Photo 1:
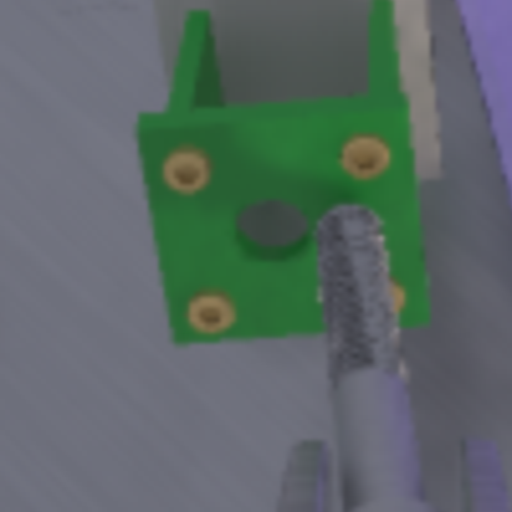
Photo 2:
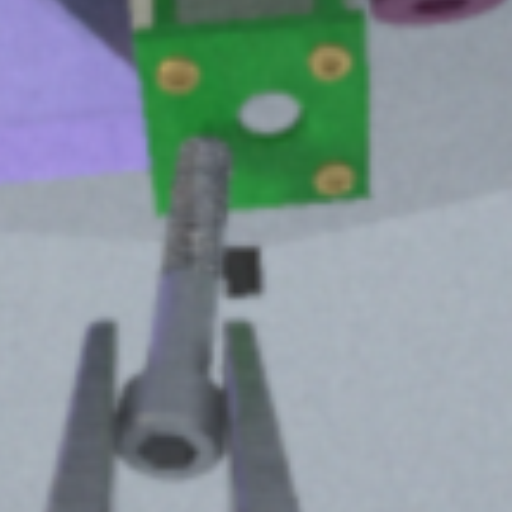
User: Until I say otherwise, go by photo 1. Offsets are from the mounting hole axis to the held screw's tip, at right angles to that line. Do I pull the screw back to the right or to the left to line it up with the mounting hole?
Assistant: left
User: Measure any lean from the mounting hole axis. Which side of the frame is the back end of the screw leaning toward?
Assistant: Right
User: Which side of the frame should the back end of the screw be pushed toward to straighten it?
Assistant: Left
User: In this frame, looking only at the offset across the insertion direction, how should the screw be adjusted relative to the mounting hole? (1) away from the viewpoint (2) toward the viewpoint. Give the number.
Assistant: 1
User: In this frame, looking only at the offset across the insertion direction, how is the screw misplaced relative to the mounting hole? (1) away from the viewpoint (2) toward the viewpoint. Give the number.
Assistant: 2
